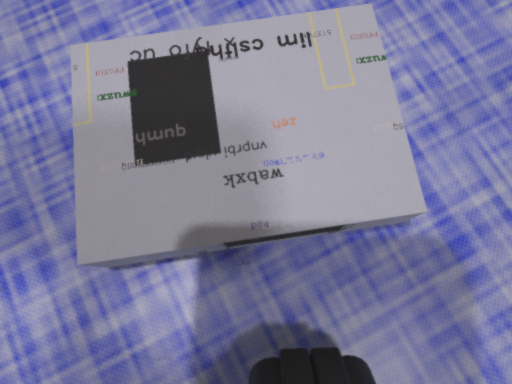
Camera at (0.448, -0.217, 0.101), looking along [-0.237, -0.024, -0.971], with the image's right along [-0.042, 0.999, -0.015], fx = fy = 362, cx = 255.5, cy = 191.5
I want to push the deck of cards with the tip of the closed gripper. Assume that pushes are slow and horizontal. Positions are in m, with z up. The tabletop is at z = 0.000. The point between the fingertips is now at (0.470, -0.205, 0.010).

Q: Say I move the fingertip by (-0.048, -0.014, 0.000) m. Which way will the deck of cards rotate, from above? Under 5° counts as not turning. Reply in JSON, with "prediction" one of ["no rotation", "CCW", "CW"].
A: {"prediction": "no rotation"}

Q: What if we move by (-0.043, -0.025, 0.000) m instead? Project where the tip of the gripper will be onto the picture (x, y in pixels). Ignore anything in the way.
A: (213, 196)
